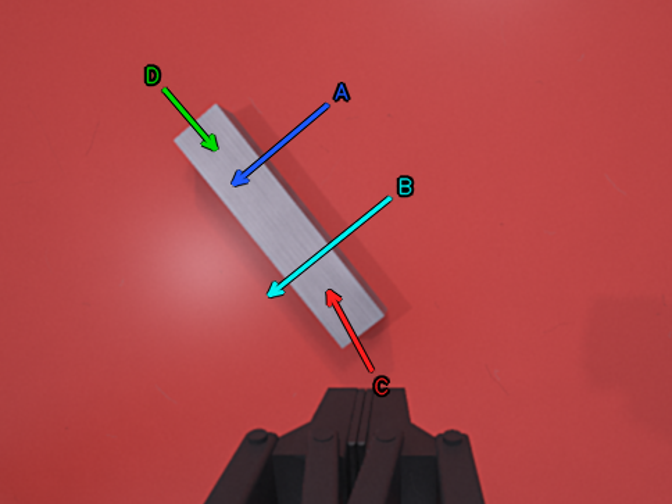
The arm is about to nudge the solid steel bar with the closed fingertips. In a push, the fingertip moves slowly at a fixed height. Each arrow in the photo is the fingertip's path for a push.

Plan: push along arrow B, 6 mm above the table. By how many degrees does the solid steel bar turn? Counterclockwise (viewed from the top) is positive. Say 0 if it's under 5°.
-56

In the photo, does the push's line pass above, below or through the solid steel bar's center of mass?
Below it

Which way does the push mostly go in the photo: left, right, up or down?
left

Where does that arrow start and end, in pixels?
From (389, 198) to (270, 294)
